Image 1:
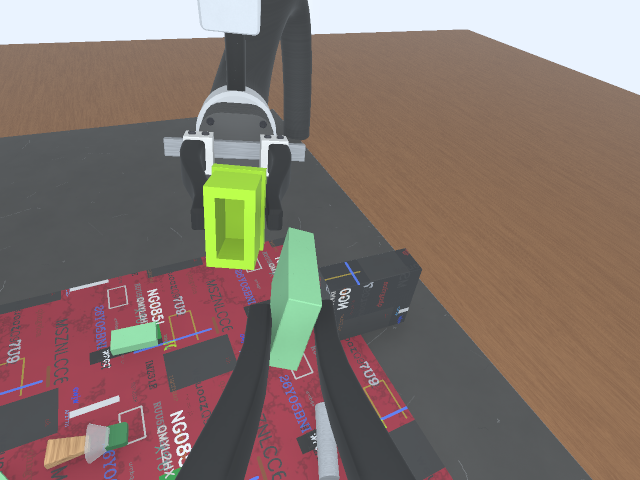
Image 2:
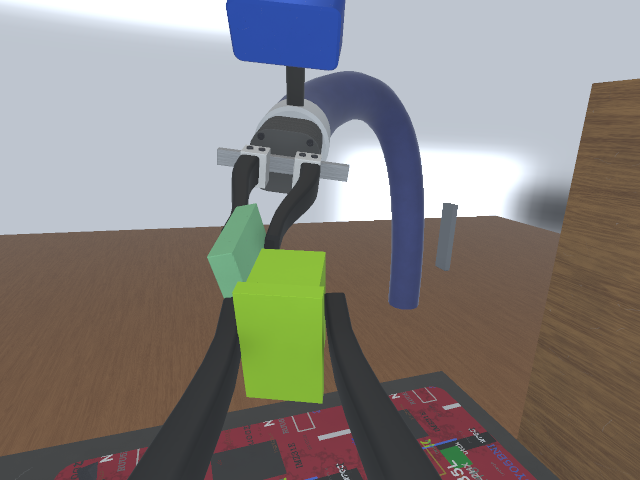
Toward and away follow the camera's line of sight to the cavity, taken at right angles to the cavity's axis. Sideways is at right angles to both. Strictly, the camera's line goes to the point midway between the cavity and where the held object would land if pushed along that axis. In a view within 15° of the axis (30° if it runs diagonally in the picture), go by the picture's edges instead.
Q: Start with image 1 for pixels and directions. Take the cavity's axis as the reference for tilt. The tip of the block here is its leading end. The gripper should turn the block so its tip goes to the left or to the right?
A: So the tip goes to the right.
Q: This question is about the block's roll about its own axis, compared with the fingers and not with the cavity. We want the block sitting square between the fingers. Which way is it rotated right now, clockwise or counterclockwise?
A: Right now it's rotated clockwise, by 19°.
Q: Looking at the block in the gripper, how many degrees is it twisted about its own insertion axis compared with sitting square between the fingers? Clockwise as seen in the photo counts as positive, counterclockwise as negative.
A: 19°
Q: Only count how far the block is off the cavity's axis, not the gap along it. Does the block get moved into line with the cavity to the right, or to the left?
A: left
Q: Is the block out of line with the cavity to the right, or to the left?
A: right
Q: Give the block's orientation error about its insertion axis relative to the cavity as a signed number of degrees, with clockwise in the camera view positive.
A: 12°
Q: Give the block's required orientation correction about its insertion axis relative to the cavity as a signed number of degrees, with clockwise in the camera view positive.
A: -12°
